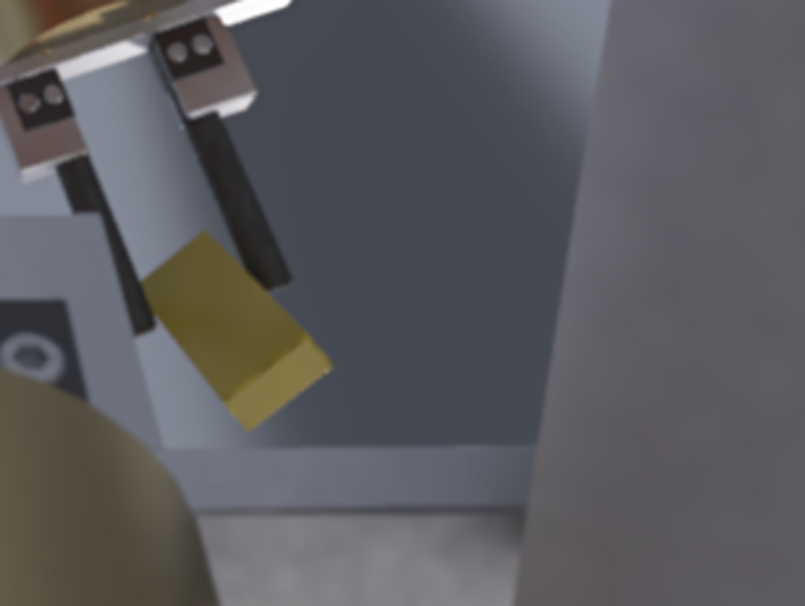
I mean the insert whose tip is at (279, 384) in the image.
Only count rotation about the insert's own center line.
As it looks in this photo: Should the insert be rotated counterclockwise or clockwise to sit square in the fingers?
clockwise
